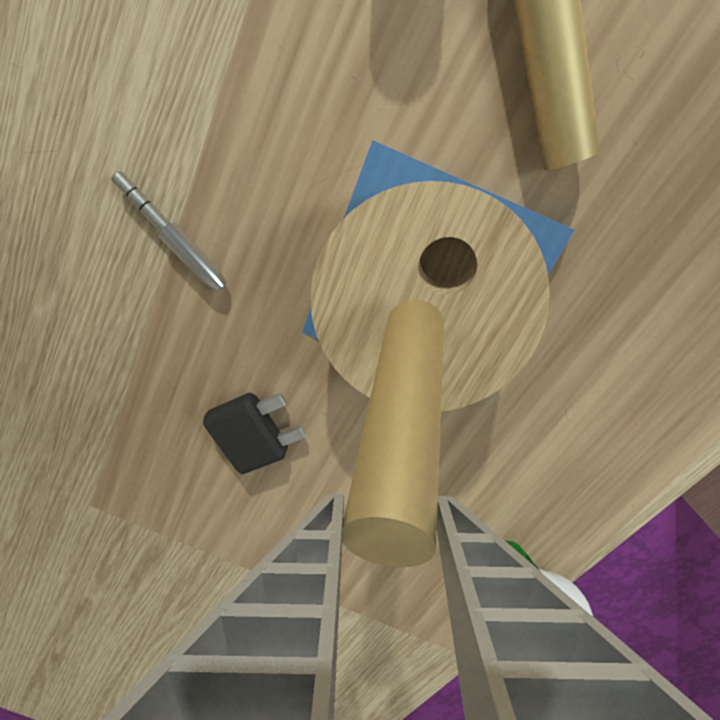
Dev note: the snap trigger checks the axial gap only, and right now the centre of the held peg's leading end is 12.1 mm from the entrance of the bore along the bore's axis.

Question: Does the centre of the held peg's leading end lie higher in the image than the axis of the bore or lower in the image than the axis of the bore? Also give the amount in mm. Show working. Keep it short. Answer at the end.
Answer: Leading end at [415, 324], bore at [447, 266]
Gap along the axis ≈ 12.1 mm
Pushed straight in, it lands at [416, 315]
Its miss has a component of 49.2 px toward the bottom of the picture
Scale that way ≈ 2.64 px/mm
Offset = 49.2 / 2.64 = 18.6 mm
Answer: Lower, 18.6 mm

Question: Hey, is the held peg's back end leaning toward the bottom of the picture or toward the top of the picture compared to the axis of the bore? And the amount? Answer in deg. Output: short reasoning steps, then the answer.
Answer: Leading end at [415, 324]
50 mm back along its center line: [401, 429]
If it were straight, that would be at [409, 382]
The difference has a component of 51.1 px toward the bottom of the picture
At about 3.42 px/mm, that's 51.1 / 3.42 = 14.9 mm
Its back end leans asin(14.9 / 50) = 17° that way, so its leading end points toward the top of the picture
Answer: Down, 17°

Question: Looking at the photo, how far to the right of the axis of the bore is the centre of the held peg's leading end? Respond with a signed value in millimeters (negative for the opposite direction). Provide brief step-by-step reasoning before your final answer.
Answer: Leading end at [415, 324], bore at [447, 266]
Gap along the axis ≈ 12.1 mm
Pushed straight in, it lands at [416, 315]
Its miss has a component of 27.9 px to the left
Scale that way ≈ 2.7 px/mm
Offset = 27.9 / 2.7 = 10.3 mm
Answer: -10.3

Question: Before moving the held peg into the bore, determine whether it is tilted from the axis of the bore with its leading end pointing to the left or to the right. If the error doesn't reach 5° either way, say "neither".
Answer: neither

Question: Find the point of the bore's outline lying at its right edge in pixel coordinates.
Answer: [477, 267]

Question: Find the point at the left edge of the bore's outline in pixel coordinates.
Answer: [418, 266]

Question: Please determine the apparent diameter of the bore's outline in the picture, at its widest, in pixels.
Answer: 60 px

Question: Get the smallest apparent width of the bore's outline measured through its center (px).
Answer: 57 px

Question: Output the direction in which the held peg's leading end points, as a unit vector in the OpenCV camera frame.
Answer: [0.17, -0.63, 0.76]
